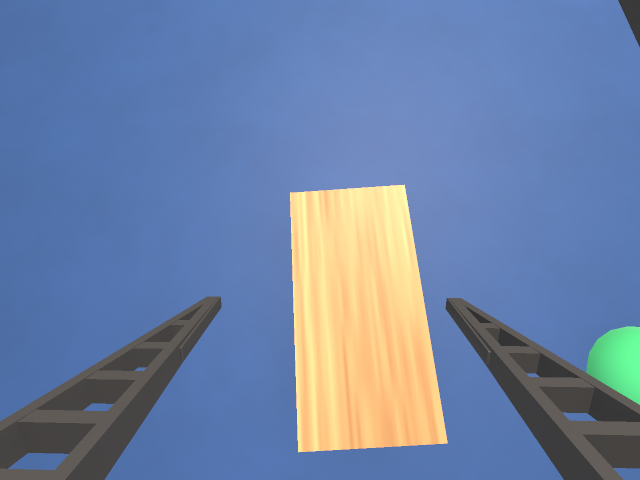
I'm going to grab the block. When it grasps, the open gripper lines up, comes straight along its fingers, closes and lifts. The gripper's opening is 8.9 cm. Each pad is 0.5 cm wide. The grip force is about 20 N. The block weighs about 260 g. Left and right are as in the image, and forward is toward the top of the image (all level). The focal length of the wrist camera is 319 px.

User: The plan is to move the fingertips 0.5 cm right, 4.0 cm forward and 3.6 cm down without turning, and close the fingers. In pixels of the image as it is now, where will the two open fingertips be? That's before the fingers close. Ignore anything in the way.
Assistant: (258, 238) and (423, 238)

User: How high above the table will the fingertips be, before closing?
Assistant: 4.5 cm

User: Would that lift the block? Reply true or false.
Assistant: true

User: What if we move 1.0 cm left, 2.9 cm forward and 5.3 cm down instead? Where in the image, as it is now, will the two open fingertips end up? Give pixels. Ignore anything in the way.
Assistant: (238, 265) and (391, 266)

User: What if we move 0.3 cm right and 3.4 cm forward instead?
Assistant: (236, 222) and (442, 222)

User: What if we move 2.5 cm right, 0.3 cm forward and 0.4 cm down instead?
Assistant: (285, 295) and (504, 296)

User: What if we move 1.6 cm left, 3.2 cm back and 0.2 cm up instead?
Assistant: (167, 390) and (414, 394)
